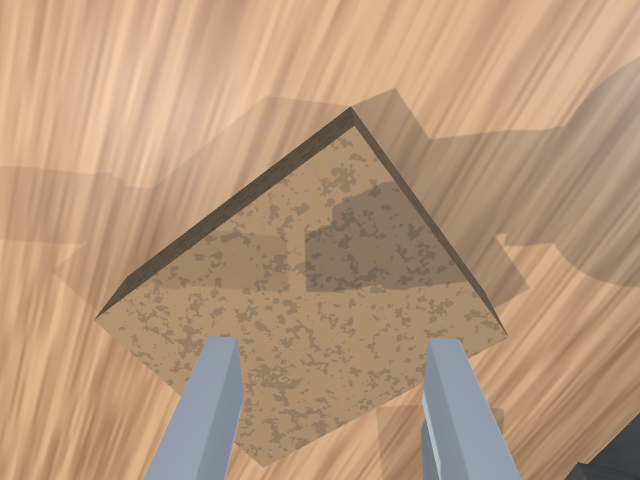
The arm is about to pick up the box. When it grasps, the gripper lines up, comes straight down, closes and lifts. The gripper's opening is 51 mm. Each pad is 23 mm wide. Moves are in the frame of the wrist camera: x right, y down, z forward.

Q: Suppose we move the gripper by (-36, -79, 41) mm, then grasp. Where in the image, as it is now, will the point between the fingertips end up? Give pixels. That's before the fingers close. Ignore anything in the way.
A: (229, 121)

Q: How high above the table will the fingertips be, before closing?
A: 16 mm

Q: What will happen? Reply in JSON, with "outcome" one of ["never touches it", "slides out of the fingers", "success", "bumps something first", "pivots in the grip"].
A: {"outcome": "bumps something first"}
